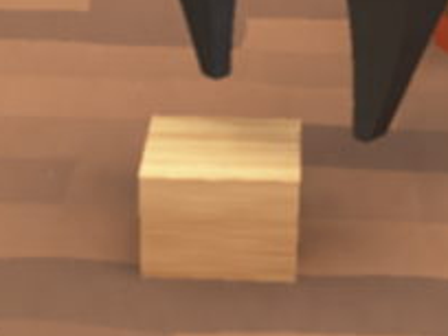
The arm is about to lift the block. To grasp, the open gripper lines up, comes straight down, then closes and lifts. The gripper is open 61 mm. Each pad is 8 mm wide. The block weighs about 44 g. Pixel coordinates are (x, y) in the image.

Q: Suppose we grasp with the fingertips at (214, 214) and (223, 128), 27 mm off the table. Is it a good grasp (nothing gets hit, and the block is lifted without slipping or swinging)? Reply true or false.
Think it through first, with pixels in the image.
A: Way in: clear.
The fingers overlap it by 8 mm from their tips.
Width at the pads: 43 mm
Once gripped, the pads press on it head-on.
Weight: about 44 g
Center of mass: (222, 196), 1 mm horizontally from the middle of where it's gripped
The pads can hold that.
Answer: true
